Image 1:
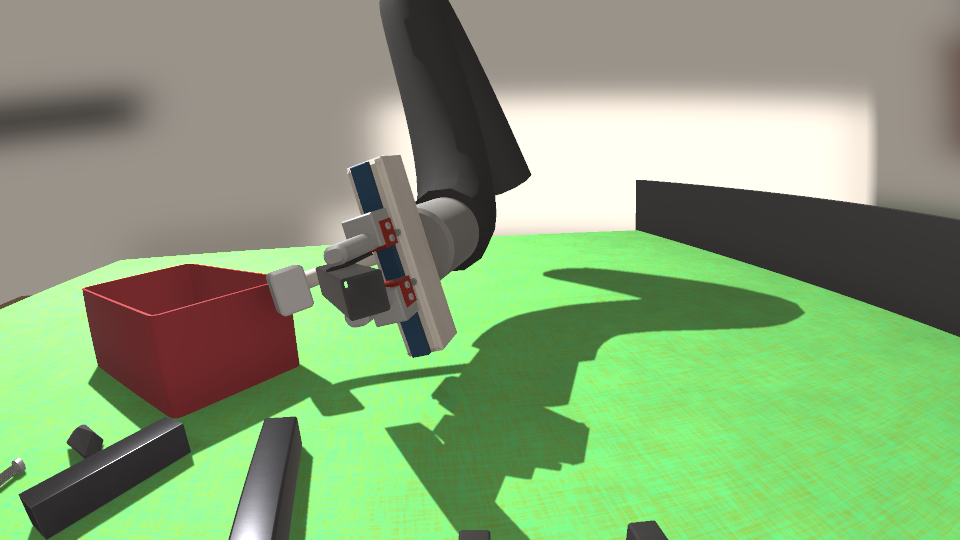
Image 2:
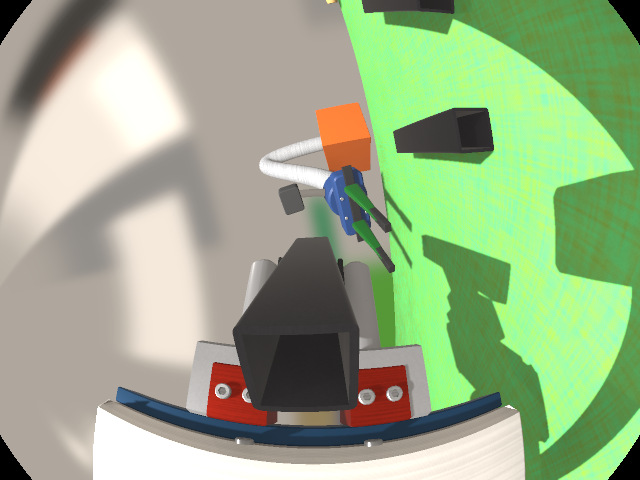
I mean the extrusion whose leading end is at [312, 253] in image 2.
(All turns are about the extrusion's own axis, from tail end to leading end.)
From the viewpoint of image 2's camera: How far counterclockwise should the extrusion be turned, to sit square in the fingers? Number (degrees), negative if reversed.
-5
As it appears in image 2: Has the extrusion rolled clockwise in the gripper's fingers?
No
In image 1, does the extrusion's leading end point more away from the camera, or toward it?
Toward
